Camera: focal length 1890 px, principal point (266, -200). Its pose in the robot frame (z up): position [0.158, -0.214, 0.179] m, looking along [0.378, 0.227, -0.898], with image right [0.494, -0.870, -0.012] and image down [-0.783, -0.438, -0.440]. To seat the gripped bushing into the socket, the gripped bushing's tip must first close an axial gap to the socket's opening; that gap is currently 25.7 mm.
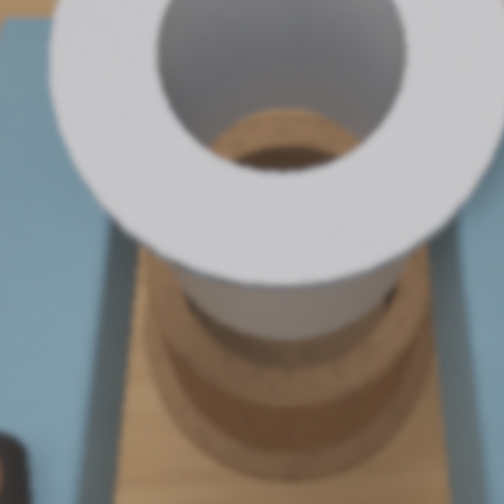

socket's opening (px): (289, 254)
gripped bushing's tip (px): (286, 204)
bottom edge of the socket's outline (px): (289, 370)
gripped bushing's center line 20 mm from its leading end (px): (283, 115)
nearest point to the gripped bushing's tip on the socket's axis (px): (288, 166)
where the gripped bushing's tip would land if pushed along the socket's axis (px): (287, 286)

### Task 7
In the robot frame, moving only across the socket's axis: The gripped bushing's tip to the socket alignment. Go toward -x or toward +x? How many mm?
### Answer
2.2 mm +x

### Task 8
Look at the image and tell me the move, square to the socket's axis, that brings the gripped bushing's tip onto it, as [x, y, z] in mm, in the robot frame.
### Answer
[2.2, 1.1, 0.0]

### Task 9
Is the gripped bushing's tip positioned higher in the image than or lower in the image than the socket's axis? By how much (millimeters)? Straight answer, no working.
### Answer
2.5 mm lower

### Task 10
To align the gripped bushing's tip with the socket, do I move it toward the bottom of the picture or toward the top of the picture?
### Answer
up

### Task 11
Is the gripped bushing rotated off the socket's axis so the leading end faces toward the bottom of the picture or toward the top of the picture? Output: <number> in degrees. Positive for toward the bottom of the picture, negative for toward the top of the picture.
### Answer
0

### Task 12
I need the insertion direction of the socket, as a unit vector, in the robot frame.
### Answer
[0.00, 0.00, -1.00]
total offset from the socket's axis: 2.5 mm
